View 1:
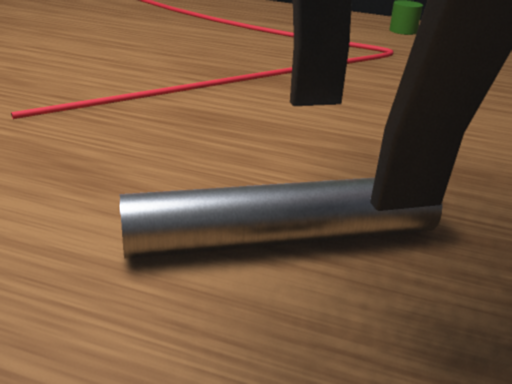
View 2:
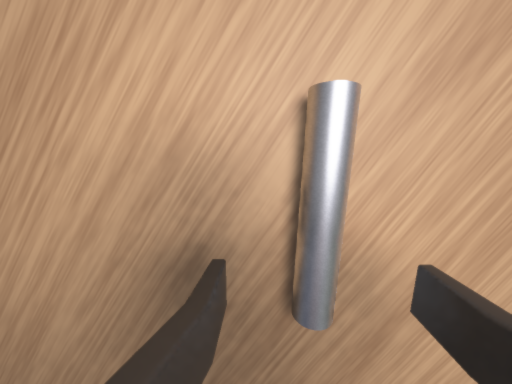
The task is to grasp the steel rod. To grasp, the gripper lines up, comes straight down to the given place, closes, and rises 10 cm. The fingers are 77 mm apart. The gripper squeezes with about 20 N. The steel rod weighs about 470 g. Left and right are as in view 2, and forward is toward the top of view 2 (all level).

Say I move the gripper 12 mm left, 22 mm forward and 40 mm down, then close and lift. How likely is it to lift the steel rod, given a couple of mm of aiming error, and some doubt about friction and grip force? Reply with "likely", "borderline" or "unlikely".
likely

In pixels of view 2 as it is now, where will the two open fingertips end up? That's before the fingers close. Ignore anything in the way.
(216, 207) and (348, 210)

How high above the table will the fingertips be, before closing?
6 mm

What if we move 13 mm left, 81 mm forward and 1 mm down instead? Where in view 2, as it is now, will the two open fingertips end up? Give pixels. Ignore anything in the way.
(184, 76) and (408, 75)

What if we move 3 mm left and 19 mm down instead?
(226, 260) and (379, 264)

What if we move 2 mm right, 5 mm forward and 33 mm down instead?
(239, 239) and (376, 242)
